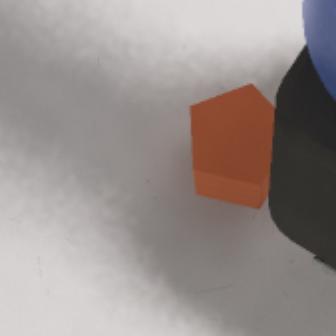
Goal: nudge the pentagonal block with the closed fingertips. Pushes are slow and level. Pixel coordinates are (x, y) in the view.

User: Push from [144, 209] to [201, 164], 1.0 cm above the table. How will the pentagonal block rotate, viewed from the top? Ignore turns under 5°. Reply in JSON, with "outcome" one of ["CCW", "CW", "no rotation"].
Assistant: {"outcome": "no rotation"}
